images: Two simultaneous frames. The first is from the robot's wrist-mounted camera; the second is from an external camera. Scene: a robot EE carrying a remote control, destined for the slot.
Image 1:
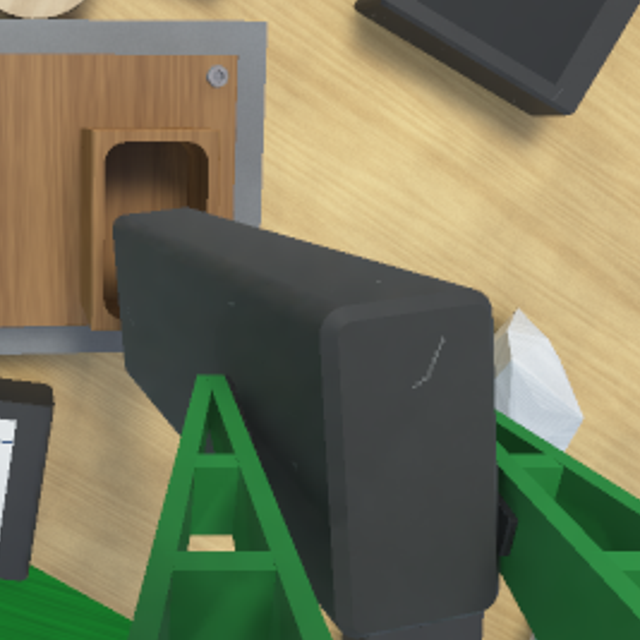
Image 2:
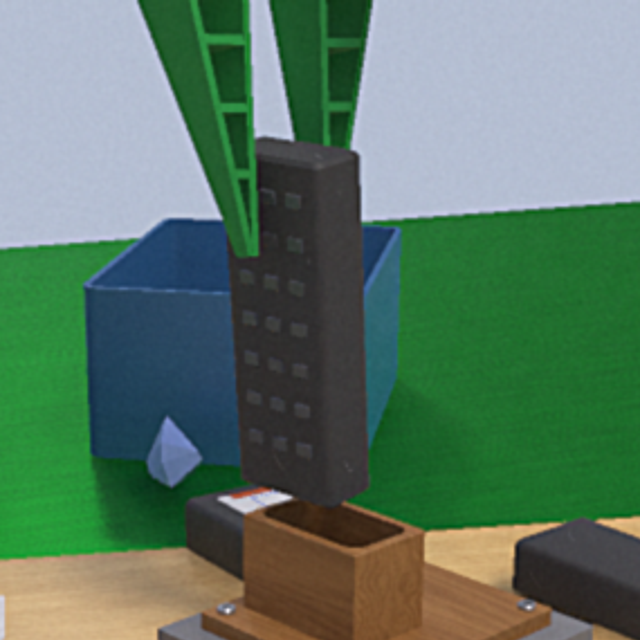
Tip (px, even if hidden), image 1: (159, 291)
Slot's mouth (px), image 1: (155, 231)
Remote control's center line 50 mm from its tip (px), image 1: (242, 349)
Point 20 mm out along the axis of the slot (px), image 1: (172, 245)
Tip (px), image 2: (304, 485)
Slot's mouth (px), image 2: (333, 521)
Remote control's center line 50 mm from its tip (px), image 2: (297, 325)
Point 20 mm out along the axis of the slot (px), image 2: (334, 456)
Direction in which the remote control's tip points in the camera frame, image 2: [0.03, 0.90, 0.44]
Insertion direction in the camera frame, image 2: [-0.01, 0.93, 0.37]
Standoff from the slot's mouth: 7.8 mm
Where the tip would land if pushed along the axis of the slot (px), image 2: (304, 510)
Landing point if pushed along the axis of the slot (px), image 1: (153, 284)

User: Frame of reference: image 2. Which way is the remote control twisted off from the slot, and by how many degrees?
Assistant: Counterclockwise, 5°

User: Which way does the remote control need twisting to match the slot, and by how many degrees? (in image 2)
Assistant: Clockwise, 5°

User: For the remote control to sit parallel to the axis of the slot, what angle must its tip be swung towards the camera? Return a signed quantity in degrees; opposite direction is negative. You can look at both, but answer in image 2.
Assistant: 5

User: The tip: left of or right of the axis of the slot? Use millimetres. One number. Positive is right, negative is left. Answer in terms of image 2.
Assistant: -8.5

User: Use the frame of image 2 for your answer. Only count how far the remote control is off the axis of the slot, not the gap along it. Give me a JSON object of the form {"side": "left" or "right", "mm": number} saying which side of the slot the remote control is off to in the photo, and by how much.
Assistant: {"side": "left", "mm": 8.5}

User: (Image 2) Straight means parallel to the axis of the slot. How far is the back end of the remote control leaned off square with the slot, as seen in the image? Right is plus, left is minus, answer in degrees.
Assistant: -3°

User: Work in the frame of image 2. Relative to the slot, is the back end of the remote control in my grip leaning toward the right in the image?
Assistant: No

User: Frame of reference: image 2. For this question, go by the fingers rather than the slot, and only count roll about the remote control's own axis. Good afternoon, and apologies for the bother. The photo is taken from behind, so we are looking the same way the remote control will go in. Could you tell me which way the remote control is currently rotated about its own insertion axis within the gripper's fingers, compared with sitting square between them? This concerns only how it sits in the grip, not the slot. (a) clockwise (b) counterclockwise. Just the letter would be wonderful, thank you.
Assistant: b

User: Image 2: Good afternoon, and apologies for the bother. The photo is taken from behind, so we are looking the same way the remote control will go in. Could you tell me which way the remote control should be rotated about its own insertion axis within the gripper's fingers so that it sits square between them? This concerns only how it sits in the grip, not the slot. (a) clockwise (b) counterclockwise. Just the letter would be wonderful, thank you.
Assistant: a

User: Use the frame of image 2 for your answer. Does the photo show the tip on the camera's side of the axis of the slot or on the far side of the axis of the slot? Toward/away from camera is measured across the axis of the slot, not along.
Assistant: Far side
